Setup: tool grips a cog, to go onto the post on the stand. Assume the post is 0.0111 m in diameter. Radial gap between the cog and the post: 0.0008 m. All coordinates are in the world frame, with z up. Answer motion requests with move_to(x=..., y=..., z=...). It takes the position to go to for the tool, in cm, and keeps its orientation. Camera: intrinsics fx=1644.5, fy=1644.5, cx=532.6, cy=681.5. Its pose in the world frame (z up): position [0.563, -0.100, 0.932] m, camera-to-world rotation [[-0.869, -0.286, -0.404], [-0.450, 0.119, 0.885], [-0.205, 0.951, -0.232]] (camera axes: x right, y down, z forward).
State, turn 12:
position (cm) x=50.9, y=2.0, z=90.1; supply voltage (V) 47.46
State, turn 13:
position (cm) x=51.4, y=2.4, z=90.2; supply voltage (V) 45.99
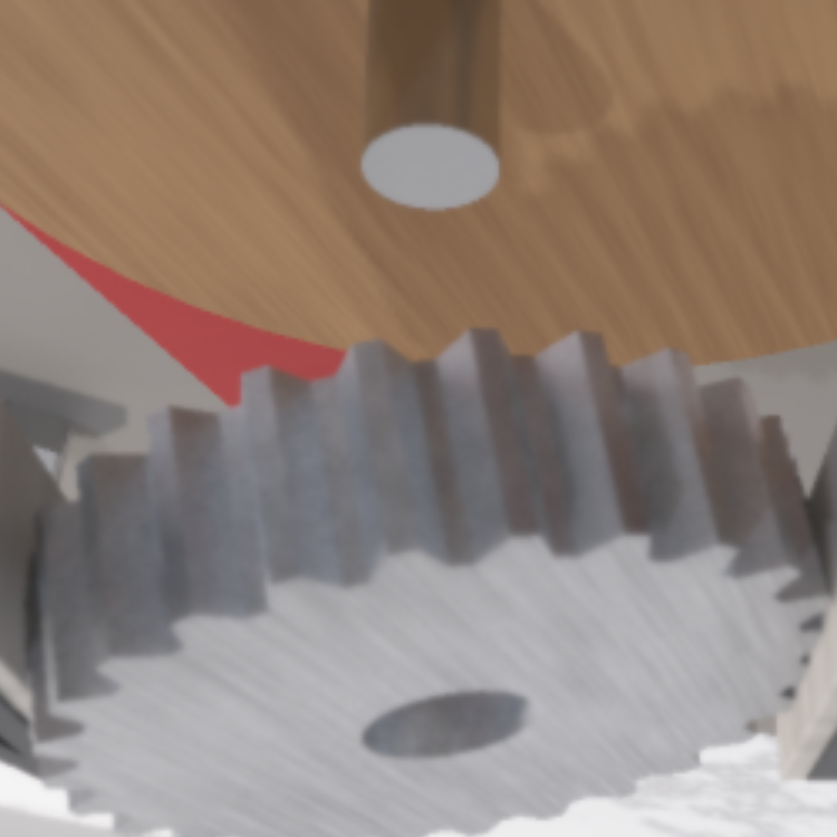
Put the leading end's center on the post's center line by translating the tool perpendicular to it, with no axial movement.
move_to(x=51.4, y=2.4, z=90.2)
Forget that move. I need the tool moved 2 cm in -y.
move_to(x=51.4, y=0.4, z=90.2)
